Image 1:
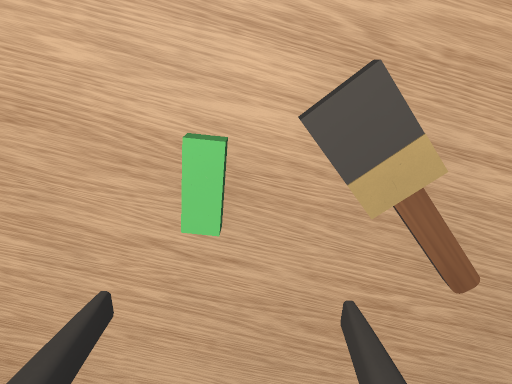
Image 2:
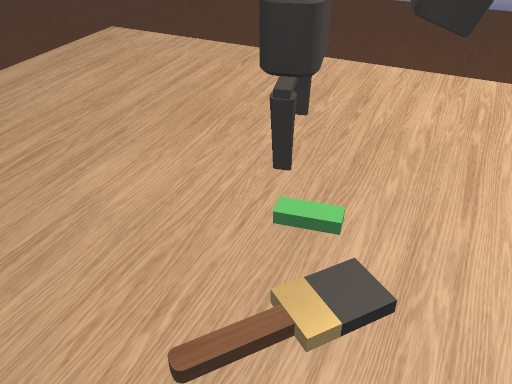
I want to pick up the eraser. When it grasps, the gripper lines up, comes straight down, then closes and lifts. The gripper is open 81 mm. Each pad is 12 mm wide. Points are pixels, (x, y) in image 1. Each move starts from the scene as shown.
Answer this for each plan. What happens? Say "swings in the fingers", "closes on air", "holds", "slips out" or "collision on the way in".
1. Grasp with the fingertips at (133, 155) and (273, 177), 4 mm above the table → holds
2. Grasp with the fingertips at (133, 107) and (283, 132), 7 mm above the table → closes on air
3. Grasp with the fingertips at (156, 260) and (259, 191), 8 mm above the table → slips out
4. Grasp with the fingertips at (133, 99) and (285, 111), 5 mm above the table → closes on air
